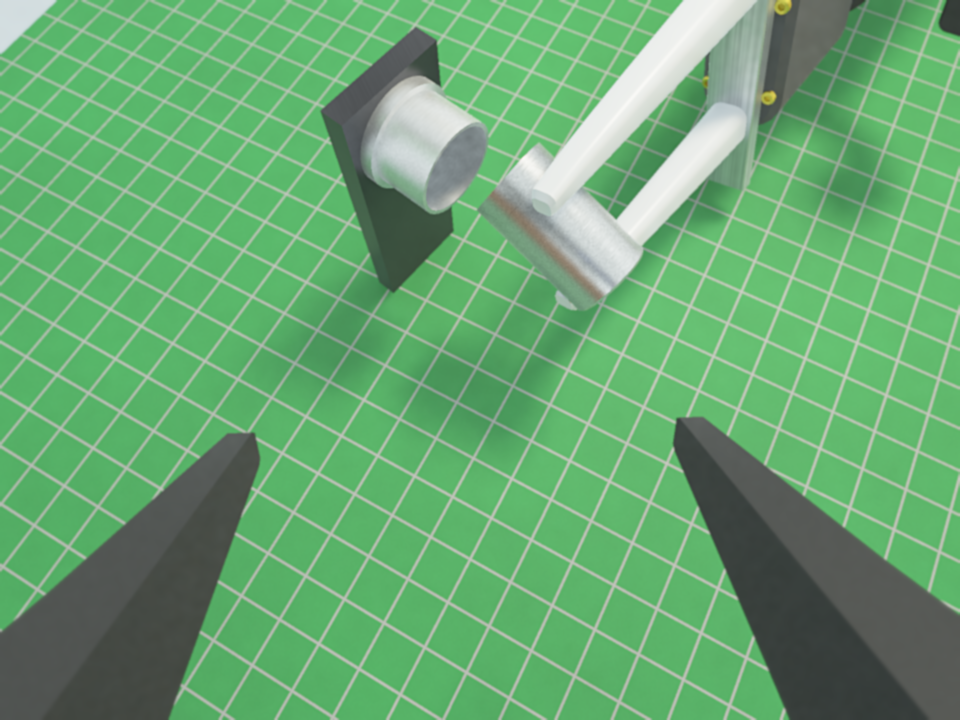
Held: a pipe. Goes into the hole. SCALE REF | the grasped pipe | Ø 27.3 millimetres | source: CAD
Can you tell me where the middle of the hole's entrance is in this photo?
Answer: (456, 169)
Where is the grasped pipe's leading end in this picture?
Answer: (507, 177)
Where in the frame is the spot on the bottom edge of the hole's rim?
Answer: (432, 209)
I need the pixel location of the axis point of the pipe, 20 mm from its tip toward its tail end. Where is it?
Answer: (554, 223)
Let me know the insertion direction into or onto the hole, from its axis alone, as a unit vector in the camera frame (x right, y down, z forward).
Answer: [-0.77, -0.59, 0.23]
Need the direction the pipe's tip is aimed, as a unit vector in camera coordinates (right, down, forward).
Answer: [-0.72, -0.68, -0.13]
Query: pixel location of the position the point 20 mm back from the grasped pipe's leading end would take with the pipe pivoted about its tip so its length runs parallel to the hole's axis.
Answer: (560, 212)
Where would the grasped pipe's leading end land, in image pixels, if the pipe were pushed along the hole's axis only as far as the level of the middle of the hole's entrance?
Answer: (475, 155)
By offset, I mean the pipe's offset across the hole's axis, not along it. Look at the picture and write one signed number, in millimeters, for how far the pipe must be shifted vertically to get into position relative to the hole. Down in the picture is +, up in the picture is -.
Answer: +7 mm
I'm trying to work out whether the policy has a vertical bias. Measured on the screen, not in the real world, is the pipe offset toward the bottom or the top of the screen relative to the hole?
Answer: Top
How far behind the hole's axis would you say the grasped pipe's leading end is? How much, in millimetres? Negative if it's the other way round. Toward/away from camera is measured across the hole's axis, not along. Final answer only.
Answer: 6
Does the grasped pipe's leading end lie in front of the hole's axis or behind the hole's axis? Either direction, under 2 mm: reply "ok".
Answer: behind
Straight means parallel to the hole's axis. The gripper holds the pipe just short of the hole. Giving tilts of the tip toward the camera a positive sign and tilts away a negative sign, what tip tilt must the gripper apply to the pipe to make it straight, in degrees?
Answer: -19°
